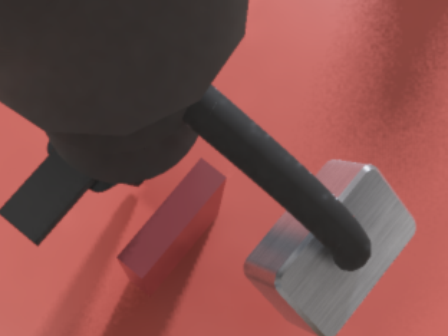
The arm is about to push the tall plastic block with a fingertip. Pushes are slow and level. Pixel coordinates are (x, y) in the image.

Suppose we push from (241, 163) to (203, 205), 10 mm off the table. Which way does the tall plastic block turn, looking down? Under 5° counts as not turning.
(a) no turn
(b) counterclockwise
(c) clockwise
a
